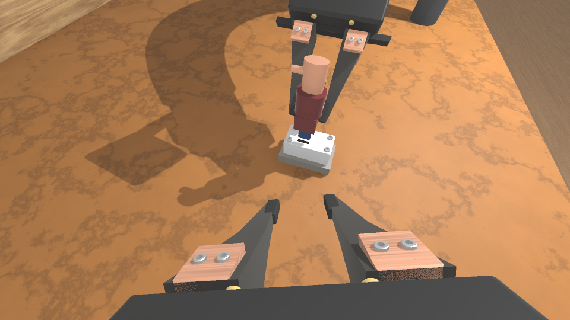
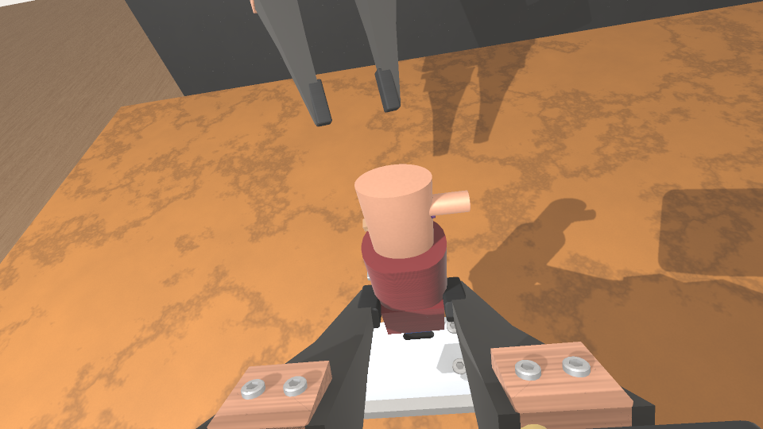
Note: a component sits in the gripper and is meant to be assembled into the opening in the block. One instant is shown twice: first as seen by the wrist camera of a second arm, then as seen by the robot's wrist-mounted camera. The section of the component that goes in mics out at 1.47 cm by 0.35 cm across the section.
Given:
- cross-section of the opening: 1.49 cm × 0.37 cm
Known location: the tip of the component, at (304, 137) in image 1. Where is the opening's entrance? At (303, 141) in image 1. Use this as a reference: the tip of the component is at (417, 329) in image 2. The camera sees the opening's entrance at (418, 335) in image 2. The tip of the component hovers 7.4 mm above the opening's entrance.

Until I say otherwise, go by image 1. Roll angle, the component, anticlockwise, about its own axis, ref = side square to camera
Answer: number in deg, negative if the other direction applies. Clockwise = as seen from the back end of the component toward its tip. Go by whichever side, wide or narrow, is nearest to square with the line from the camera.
-8
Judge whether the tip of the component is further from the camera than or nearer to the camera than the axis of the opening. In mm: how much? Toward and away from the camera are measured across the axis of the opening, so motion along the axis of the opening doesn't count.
0.0 mm
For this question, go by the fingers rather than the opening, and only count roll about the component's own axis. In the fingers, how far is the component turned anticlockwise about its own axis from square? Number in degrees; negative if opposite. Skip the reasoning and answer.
0
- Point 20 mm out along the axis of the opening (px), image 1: (305, 130)
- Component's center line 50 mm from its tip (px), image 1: (309, 105)
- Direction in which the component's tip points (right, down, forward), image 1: [-0.02, 0.53, 0.85]
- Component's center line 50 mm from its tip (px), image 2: (408, 272)
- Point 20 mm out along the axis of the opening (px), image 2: (415, 317)
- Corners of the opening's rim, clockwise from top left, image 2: (402, 332), (433, 330), (434, 337), (403, 340)
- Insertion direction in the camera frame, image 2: [0.14, 0.64, 0.75]
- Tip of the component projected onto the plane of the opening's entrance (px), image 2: (418, 335)
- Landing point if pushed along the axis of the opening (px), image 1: (303, 141)
